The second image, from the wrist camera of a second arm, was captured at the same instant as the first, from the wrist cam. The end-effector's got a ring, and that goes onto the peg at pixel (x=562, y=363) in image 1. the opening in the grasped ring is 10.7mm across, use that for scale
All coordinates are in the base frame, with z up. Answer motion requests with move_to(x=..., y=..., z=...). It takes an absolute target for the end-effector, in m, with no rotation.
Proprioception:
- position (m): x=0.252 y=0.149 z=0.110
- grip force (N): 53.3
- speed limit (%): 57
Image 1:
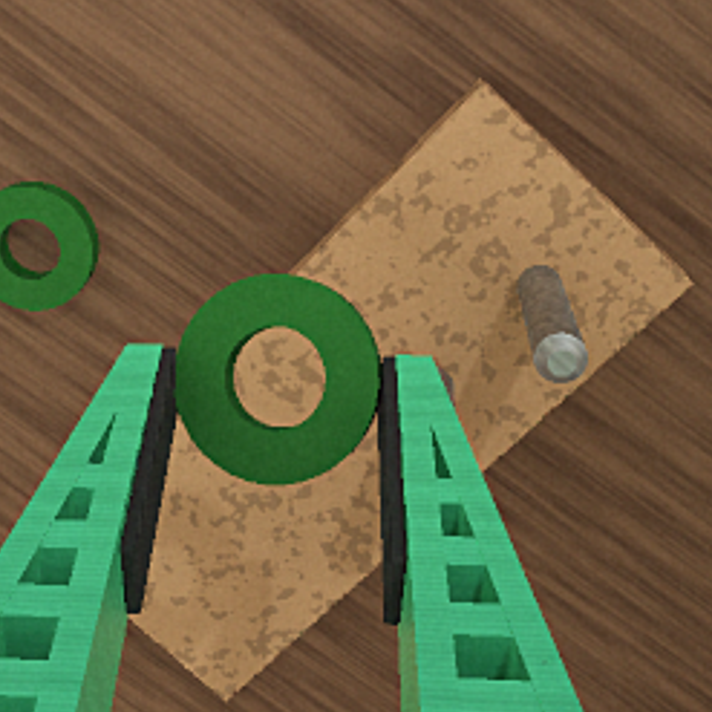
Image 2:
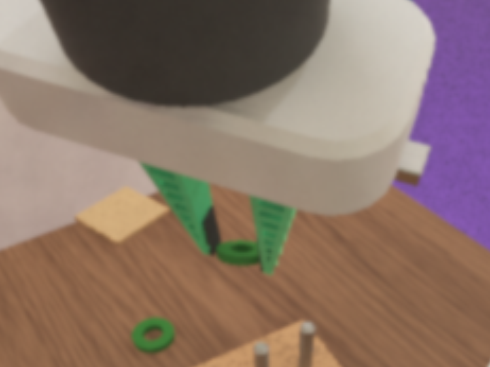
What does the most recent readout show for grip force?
53.3 N
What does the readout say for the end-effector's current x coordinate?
0.252 m
